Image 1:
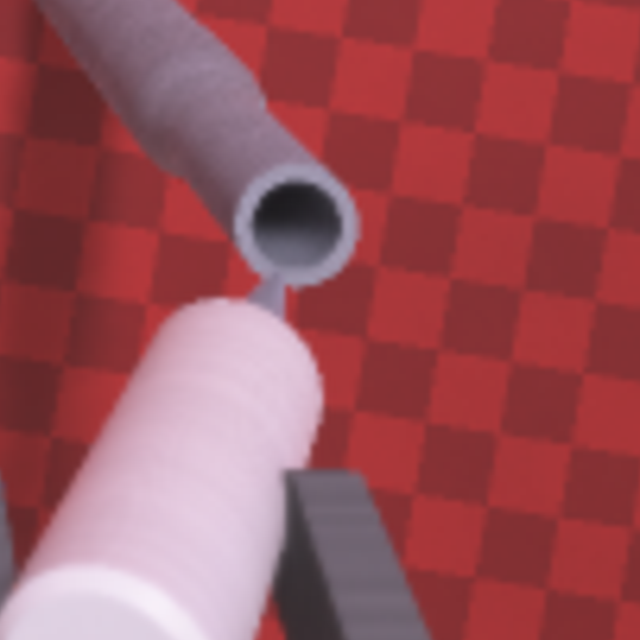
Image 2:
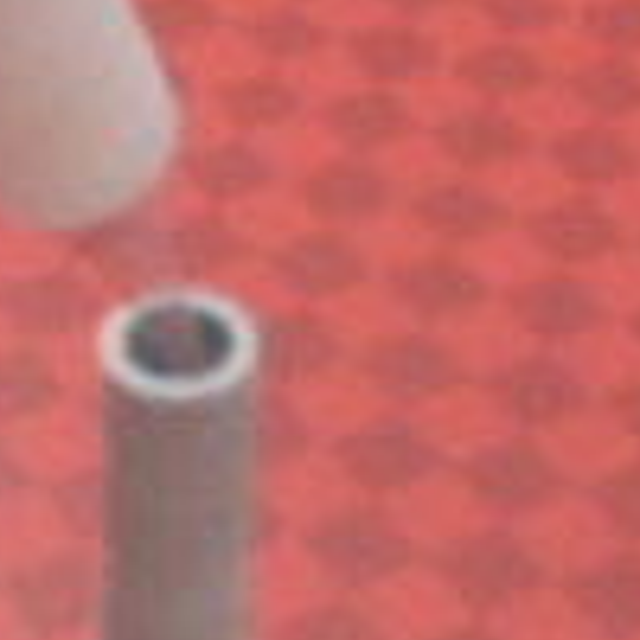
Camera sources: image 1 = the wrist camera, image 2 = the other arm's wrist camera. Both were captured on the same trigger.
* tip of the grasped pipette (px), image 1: [277, 279]
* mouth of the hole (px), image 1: [296, 225]
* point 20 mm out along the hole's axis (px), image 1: [364, 303]
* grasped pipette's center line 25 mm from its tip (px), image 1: [236, 374]
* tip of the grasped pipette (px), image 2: [195, 374]
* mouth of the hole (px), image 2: [178, 342]
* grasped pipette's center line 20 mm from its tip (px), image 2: [111, 211]
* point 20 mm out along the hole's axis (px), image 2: [184, 122]
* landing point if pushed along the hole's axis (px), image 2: [195, 388]
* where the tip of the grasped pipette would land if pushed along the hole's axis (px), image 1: [273, 274]
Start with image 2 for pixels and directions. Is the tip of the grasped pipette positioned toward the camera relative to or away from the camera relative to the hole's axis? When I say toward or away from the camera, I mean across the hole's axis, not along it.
toward
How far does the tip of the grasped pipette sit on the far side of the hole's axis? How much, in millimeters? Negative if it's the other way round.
-5
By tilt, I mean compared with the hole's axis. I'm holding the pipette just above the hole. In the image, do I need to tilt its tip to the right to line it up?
No
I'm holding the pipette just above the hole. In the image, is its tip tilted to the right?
Yes
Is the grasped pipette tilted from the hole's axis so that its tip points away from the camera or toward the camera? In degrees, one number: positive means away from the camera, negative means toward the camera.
14
